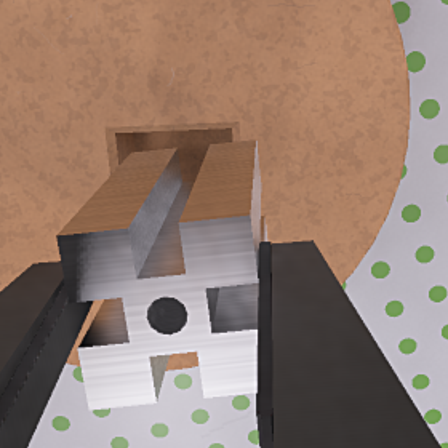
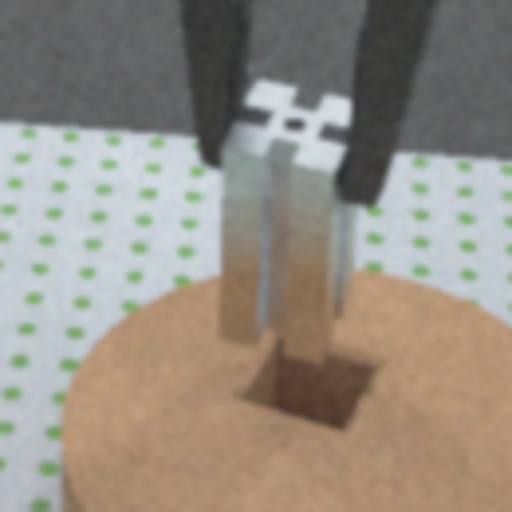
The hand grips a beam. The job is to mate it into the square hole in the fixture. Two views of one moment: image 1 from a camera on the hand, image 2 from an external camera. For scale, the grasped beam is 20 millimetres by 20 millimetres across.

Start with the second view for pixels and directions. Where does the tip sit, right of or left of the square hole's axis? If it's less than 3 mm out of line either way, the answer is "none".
Left

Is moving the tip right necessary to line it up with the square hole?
Yes

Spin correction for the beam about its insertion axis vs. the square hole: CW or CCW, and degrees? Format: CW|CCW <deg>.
CW 4
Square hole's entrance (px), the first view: [177, 188]
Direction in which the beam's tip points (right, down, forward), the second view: [0.03, 0.78, 0.63]

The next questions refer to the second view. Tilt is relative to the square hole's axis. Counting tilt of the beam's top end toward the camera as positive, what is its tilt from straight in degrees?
5°

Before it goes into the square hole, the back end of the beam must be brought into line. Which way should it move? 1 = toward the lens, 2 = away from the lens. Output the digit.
2
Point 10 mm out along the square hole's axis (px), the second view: [313, 337]

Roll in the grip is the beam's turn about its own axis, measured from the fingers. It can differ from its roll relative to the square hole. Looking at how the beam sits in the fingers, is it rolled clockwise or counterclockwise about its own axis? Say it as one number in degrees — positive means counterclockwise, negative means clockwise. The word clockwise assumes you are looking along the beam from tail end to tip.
1
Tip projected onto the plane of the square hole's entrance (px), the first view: [207, 179]
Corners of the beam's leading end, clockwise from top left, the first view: [131, 152], [256, 139], [269, 258], [149, 271]

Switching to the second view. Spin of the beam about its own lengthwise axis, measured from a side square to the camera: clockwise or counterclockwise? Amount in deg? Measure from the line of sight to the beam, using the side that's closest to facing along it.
Clockwise, 15 degrees
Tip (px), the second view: [285, 315]
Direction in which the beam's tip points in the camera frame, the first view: [-0.03, -0.26, 0.96]
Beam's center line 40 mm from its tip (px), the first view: [174, 294]
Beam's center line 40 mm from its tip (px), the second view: [293, 152]
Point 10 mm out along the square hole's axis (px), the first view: [172, 207]
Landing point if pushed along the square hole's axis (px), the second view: [281, 374]
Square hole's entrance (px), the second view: [310, 377]
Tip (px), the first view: [202, 206]

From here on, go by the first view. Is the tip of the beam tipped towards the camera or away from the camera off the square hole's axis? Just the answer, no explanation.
Away
